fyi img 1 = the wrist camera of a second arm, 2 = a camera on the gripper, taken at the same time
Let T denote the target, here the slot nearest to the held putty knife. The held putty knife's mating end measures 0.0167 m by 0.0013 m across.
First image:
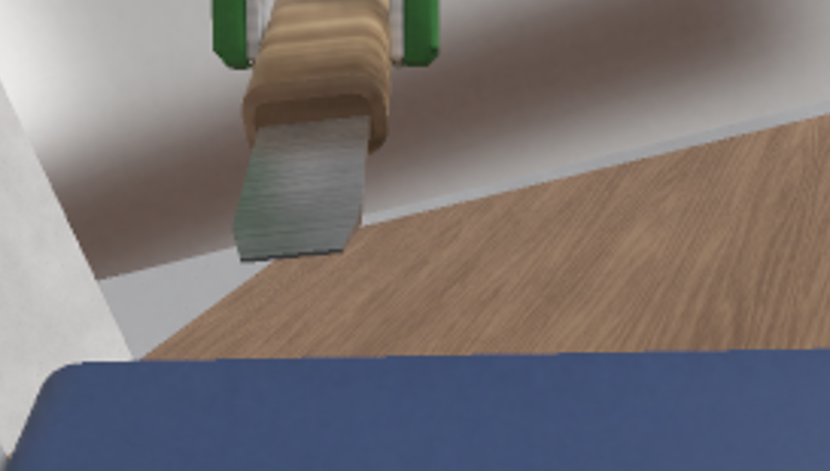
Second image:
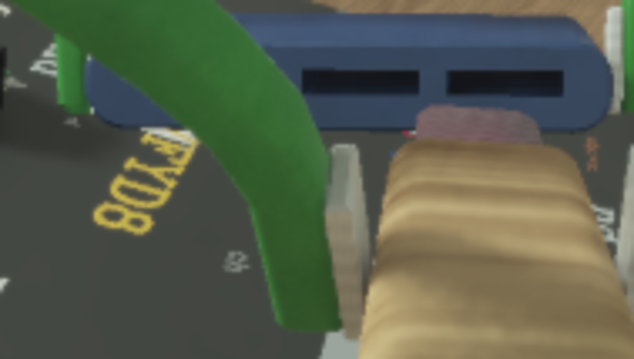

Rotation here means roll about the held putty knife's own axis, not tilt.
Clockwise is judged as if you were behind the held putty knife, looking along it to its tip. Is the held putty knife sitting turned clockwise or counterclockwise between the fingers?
Clockwise
